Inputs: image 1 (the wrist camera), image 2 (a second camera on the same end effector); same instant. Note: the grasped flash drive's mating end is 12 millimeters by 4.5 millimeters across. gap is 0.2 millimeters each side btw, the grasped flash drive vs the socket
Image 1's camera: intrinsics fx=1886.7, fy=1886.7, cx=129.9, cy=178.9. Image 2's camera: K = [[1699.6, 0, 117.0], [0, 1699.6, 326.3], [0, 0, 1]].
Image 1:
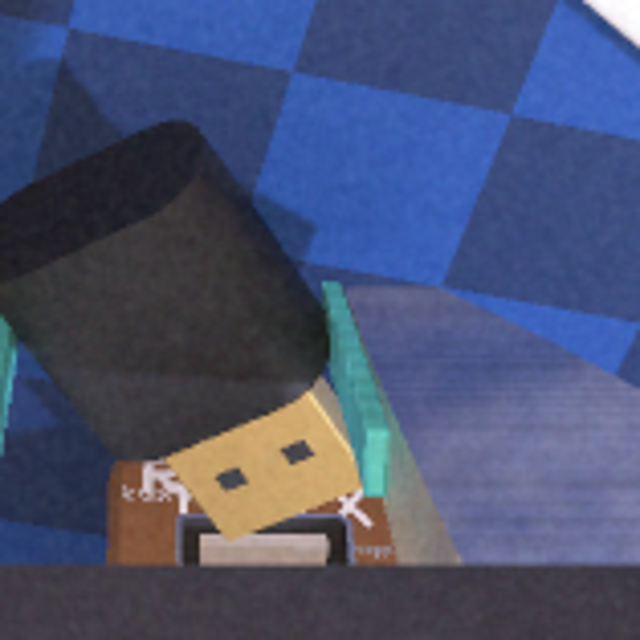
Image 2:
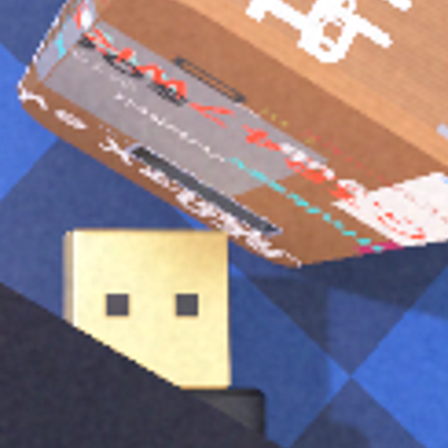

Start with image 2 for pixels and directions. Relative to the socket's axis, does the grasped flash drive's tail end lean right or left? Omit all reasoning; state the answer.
Right
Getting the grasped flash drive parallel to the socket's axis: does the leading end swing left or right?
Right
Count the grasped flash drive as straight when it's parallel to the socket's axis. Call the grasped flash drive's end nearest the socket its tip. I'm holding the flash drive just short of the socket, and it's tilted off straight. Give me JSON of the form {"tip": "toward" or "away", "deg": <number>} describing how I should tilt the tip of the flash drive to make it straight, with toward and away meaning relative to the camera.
{"tip": "away", "deg": 5}
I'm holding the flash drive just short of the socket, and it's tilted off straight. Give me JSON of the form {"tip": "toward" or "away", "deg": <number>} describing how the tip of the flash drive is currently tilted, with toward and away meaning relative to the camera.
{"tip": "toward", "deg": 5}
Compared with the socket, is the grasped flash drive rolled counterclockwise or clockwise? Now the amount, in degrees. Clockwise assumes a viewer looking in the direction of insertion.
1° counterclockwise
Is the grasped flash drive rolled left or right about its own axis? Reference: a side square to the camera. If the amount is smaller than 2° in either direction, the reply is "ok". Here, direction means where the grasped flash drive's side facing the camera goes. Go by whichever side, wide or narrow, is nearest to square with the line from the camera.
Right
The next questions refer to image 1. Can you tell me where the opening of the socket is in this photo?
[264, 541]
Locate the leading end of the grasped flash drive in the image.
[298, 493]
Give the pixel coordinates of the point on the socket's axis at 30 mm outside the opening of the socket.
[282, 220]
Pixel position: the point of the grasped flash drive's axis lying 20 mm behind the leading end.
[163, 310]
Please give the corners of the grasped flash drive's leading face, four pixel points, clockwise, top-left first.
[225, 500], [369, 441], [375, 485], [228, 544]
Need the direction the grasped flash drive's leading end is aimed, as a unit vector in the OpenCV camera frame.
[0.50, 0.70, 0.50]
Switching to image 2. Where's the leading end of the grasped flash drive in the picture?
[145, 231]
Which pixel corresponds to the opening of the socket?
[203, 190]
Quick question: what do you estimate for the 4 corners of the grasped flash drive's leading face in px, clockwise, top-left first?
[63, 233], [72, 228], [229, 230], [215, 234]
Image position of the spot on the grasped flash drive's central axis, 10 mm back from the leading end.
[146, 362]
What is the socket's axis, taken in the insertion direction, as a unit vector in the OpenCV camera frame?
[0.49, -0.87, 0.11]
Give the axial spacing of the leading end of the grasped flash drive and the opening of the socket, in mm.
5.0
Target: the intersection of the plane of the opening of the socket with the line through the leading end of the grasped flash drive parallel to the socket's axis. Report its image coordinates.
[177, 175]
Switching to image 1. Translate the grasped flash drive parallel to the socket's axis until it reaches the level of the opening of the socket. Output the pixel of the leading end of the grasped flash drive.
[295, 541]
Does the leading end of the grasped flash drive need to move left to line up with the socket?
Yes
